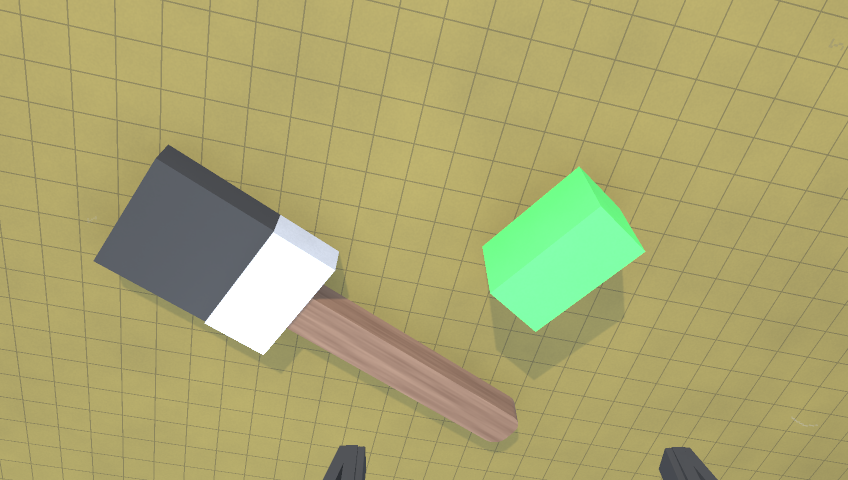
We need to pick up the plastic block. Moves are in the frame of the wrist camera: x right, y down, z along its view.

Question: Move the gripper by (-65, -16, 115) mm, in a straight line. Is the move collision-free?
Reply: No.

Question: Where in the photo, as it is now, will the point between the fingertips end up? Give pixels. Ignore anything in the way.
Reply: (311, 317)

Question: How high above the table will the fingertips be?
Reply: 1 mm
